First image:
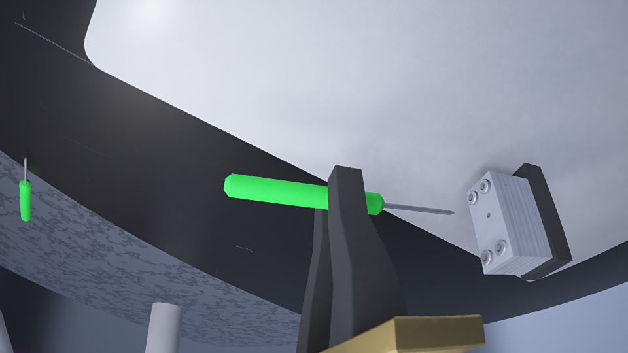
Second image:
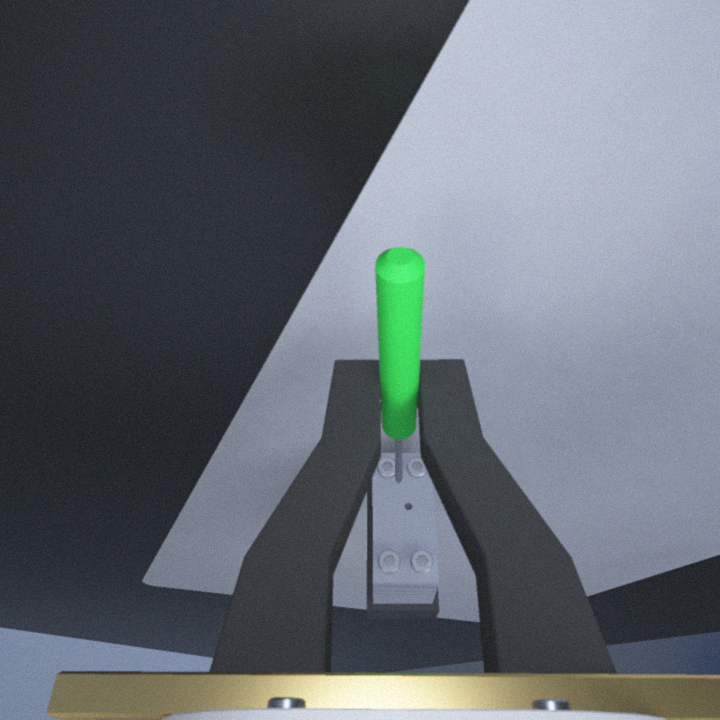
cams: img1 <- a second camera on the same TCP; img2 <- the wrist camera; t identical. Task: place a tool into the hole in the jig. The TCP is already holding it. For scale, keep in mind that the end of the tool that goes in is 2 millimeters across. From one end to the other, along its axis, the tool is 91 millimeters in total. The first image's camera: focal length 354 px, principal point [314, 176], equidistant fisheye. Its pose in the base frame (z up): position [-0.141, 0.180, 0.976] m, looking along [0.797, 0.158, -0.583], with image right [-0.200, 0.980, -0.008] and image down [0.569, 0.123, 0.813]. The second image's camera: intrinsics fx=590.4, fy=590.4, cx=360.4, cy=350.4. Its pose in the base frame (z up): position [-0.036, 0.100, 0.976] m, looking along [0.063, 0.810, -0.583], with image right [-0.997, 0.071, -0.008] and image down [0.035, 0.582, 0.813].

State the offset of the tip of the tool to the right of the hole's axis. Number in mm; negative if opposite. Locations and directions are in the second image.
-4

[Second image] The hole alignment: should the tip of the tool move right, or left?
right

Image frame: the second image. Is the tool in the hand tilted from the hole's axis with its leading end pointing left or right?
right
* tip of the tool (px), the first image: [455, 213]
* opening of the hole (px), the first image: [488, 215]
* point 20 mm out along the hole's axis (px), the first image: [451, 210]
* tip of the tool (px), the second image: [398, 483]
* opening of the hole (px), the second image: [408, 506]
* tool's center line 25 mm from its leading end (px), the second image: [398, 443]
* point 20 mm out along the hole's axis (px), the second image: [411, 480]
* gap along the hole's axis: 15 mm
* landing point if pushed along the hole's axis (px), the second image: [397, 503]
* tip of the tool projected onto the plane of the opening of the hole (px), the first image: [483, 217]
